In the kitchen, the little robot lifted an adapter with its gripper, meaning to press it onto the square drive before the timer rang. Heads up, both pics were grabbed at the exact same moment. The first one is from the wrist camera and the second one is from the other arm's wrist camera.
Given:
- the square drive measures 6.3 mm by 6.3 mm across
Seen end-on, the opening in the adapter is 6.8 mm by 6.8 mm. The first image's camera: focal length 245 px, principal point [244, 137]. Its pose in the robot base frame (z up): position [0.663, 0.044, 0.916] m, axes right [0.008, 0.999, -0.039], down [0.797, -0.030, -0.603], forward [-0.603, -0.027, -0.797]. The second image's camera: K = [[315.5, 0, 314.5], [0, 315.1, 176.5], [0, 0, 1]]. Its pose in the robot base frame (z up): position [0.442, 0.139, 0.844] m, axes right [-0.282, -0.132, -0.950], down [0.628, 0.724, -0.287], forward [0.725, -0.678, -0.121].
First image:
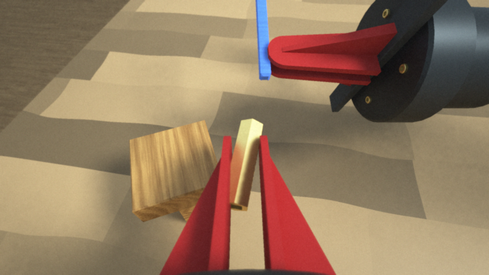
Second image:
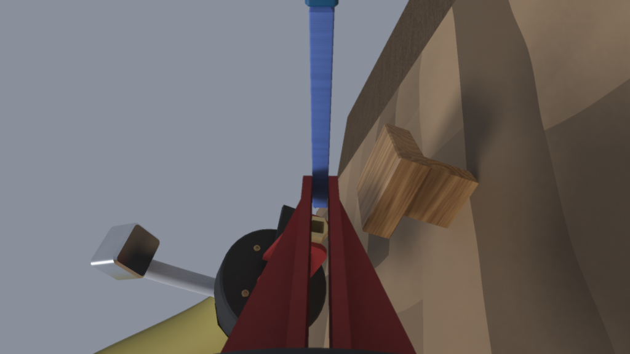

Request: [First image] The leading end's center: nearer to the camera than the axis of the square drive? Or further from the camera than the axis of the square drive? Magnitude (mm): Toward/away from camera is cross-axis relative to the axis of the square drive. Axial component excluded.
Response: nearer, 2.6 mm

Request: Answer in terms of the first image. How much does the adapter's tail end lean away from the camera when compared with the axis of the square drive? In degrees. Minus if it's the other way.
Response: -11

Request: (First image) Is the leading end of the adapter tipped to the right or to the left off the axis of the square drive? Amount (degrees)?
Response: right, 11 deg

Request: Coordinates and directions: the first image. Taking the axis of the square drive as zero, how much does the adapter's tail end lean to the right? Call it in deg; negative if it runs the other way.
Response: -11

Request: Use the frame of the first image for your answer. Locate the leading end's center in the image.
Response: [251, 125]

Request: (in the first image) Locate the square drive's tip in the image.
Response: [265, 78]

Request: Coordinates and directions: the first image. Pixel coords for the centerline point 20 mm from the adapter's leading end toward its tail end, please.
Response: [244, 158]

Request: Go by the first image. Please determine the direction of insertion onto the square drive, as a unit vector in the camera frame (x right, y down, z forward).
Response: [-0.02, -0.94, 0.35]

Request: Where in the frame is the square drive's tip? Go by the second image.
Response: [320, 203]

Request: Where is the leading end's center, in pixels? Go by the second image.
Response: [317, 226]

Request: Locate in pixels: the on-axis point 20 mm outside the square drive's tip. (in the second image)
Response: [320, 229]

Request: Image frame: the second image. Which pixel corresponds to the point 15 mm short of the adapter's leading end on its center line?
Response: [313, 236]

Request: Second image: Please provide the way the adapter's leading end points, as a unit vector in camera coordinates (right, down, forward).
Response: [0.15, -0.50, -0.86]

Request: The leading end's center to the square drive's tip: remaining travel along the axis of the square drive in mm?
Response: 30.6 mm

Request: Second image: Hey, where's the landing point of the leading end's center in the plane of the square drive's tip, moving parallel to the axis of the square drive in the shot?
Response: [317, 188]

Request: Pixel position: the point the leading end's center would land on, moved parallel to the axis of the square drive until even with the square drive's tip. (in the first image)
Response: [250, 76]

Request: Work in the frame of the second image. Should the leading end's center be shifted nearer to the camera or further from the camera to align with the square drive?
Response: nearer
